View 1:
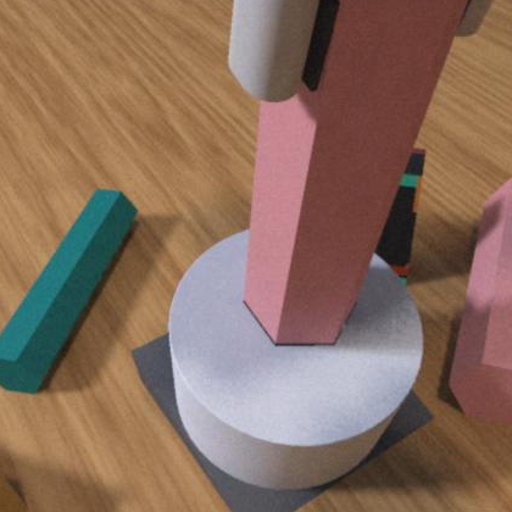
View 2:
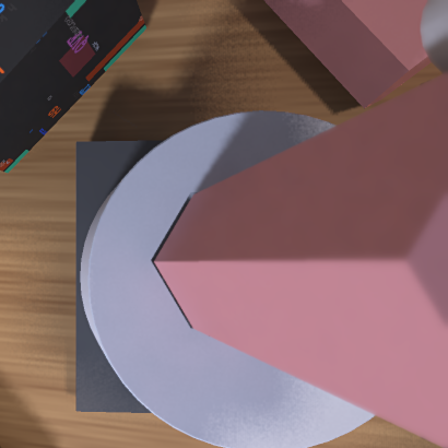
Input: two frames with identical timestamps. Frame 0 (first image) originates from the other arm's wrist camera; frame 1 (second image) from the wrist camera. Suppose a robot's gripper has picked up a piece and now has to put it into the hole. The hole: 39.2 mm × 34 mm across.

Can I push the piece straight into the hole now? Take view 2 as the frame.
Yes. It's lined up and straight, so guide it straight in.

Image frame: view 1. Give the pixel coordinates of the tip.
(301, 300)

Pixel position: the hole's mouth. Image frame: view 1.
(301, 301)

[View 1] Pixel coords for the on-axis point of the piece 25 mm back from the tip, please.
(311, 255)

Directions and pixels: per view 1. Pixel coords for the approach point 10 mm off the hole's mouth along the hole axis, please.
(304, 285)

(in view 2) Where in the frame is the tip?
(233, 261)

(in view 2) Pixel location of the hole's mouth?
(231, 260)

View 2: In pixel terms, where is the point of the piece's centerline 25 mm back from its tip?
(265, 261)

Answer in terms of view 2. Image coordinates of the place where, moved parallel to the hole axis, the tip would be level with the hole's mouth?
(231, 261)

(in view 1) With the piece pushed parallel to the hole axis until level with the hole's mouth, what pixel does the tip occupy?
(300, 302)
